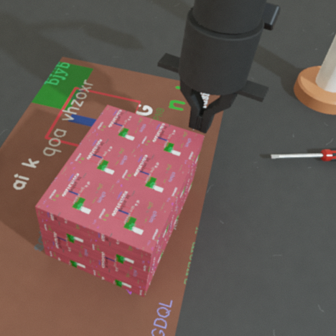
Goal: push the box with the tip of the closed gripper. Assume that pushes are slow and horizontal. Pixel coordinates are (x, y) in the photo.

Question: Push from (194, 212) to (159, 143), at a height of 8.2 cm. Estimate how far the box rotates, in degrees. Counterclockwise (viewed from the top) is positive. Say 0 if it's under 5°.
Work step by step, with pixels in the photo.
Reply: In the photo, it goes mostly up.
The center of mass is at (124, 195). Projected to the push's height, it's at (126, 172).
The push's line passes right of the center of mass.
Pushing up, right of the center of mass, turns it counterclockwise.
Answer: 29
